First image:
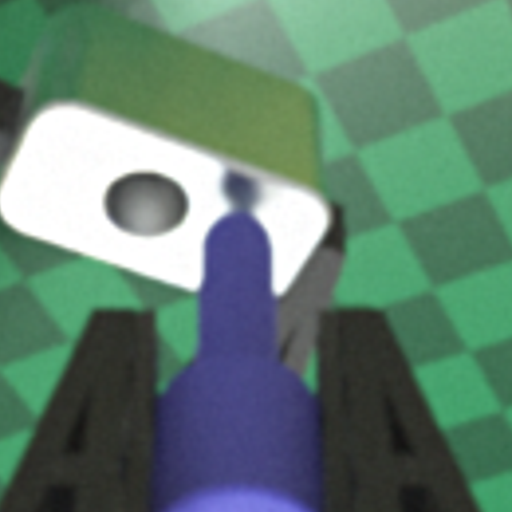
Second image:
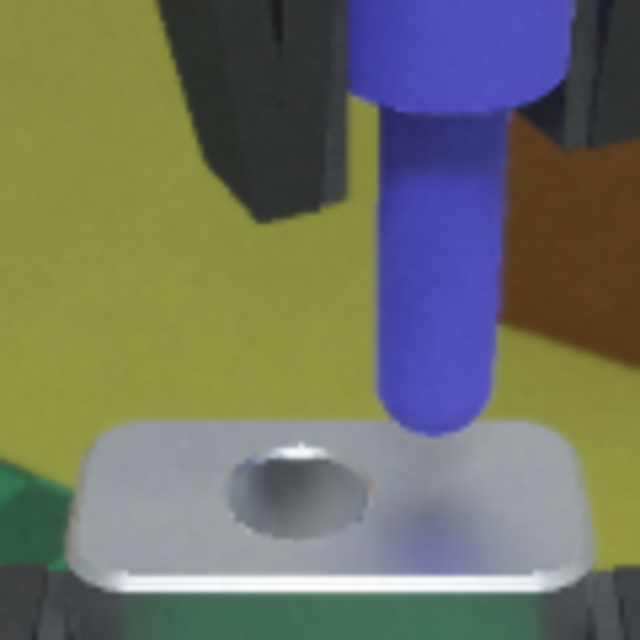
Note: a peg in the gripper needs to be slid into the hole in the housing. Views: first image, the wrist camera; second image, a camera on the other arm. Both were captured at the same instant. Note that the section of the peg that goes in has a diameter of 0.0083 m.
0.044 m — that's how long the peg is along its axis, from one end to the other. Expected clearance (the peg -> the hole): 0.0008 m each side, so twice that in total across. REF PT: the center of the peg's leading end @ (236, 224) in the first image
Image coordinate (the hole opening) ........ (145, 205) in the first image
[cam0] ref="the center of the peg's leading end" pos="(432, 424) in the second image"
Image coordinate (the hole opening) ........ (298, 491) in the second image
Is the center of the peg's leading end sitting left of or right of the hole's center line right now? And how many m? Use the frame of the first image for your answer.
right, 0.0103 m

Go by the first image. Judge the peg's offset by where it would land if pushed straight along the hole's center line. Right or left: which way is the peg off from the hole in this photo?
It's off to the right.
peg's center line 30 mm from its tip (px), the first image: (237, 425)
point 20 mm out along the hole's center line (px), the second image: (295, 246)
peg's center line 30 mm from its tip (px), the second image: (446, 36)
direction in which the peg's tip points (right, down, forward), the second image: [0.00, 0.84, 0.55]
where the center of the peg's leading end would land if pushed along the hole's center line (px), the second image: (431, 458)
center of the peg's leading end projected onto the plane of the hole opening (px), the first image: (236, 207)
